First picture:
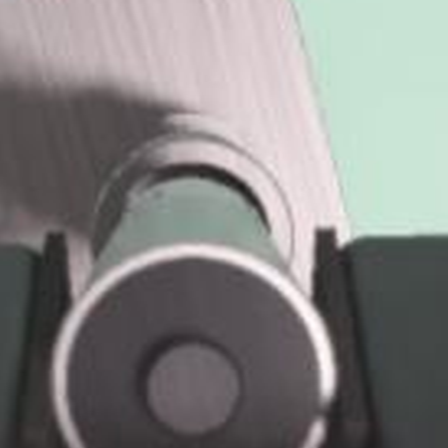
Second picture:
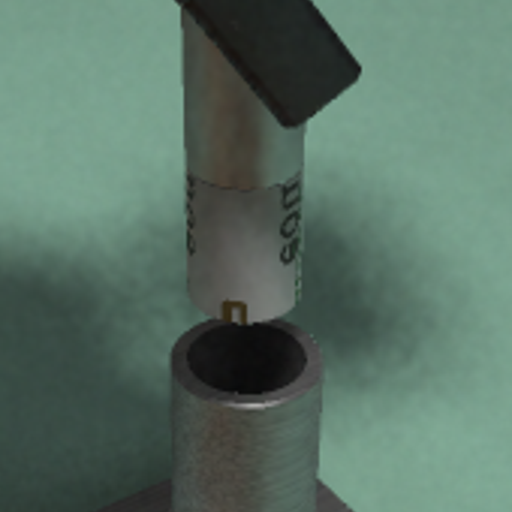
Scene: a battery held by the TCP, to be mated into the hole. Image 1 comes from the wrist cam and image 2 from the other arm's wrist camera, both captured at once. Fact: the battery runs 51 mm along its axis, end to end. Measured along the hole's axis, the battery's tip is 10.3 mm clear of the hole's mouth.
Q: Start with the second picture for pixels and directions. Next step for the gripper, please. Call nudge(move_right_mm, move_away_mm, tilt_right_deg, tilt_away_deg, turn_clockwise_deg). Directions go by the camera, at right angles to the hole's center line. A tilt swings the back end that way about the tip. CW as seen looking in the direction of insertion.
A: nudge(0.4, 0.0, 0, 0, 0)
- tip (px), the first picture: (190, 258)
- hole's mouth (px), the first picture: (192, 240)
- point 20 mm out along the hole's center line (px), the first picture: (193, 267)
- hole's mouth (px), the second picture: (246, 357)
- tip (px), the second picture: (244, 292)
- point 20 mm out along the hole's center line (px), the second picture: (248, 228)
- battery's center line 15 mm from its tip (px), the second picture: (244, 191)
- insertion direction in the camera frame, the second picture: [0.06, 0.69, 0.72]
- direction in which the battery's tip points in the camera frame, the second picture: [0.06, 0.69, 0.72]
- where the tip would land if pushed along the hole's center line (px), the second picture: (243, 357)
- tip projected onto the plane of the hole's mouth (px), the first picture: (190, 245)
